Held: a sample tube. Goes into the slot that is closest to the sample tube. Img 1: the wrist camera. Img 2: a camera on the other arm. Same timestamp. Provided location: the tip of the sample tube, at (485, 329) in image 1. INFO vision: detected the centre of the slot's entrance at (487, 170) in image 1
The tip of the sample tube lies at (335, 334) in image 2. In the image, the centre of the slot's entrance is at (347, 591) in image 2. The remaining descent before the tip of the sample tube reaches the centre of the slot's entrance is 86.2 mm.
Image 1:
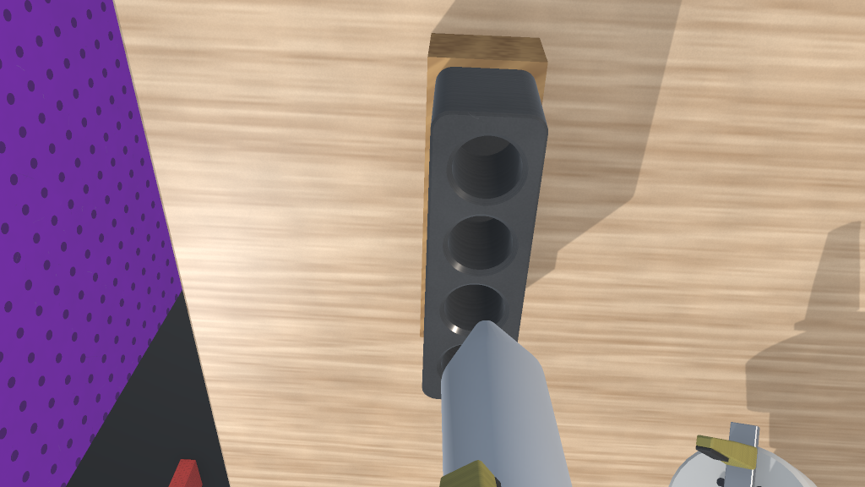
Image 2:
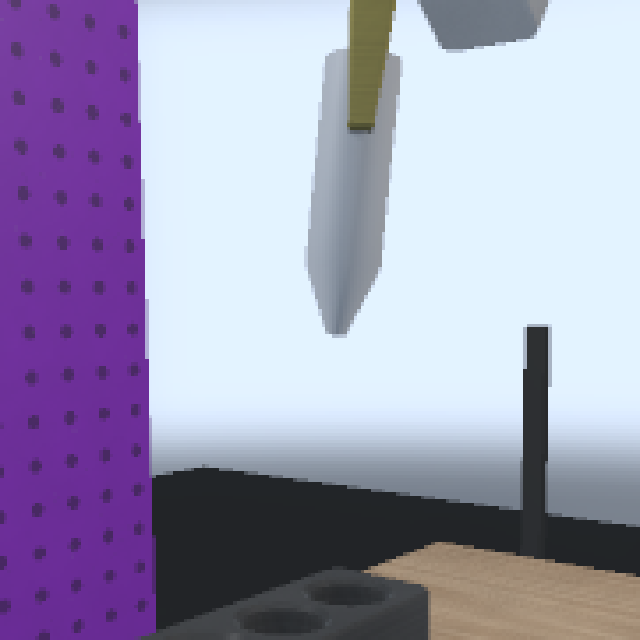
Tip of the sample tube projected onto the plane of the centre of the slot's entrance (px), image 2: (337, 591)
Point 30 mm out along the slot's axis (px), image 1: (489, 212)
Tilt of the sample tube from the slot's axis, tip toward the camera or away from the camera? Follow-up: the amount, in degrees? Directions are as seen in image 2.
Toward, 4°
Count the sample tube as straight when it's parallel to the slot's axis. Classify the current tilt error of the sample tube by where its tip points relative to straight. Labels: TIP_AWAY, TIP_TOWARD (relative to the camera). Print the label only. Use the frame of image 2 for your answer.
TIP_TOWARD
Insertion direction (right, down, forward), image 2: [0.02, 0.99, 0.12]
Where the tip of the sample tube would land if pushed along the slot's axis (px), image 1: (479, 175)
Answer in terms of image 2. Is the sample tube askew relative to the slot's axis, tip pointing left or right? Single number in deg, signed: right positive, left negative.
-6
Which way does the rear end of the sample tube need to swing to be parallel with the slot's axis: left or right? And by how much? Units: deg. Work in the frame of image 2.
Left, 6°
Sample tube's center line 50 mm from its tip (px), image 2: (351, 180)
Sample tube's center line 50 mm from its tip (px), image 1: (505, 479)
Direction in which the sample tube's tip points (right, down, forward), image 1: [0.00, -0.46, 0.89]
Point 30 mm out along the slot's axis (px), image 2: (347, 503)
